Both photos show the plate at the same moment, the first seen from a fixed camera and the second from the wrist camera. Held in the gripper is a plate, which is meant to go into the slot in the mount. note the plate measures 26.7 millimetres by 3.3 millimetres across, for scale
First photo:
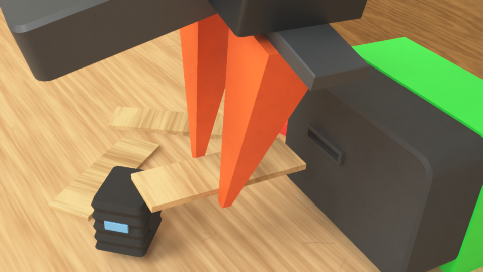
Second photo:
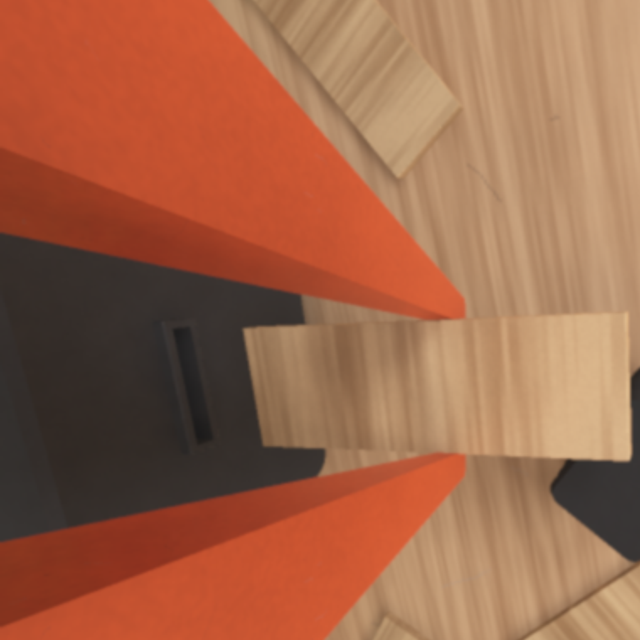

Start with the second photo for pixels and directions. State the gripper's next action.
It's lined up and straight, so push it straight in.

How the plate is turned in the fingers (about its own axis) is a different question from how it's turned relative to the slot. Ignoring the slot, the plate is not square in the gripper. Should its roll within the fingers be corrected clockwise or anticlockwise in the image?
Clockwise

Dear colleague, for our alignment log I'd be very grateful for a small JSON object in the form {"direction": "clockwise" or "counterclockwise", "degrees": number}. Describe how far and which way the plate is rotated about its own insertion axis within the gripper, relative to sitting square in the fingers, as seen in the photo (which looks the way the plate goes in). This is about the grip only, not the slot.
{"direction": "counterclockwise", "degrees": 12}
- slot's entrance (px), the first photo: (322, 144)
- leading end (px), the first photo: (292, 152)
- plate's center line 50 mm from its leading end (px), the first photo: (205, 175)
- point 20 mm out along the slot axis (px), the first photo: (291, 153)
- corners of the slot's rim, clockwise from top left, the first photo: (308, 128), (338, 154), (337, 161), (307, 135)
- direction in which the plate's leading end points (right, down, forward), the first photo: [0.88, -0.21, 0.43]
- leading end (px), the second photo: (258, 387)
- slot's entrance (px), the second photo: (193, 386)
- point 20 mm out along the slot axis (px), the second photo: (261, 386)
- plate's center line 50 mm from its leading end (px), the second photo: (461, 387)
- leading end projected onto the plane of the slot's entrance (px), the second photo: (193, 387)
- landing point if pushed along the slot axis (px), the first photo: (322, 144)
